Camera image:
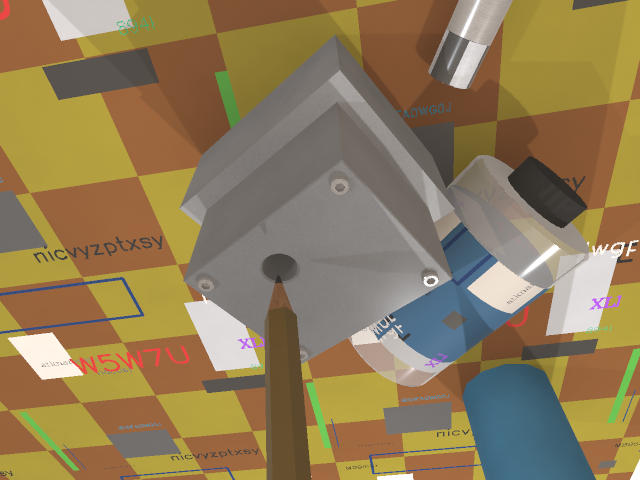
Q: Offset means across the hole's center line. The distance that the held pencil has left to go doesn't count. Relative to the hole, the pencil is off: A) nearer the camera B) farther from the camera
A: A
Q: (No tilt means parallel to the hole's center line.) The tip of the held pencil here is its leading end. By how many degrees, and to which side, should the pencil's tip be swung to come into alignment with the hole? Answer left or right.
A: 6 degrees, right
